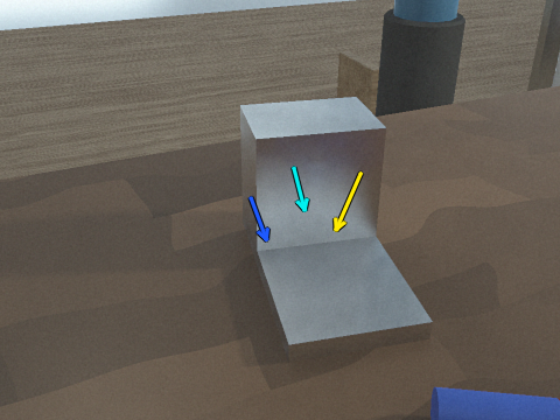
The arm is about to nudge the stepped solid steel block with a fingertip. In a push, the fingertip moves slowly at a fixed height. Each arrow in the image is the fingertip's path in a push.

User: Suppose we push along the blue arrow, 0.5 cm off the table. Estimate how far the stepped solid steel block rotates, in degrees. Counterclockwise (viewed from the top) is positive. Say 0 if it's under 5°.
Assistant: 25
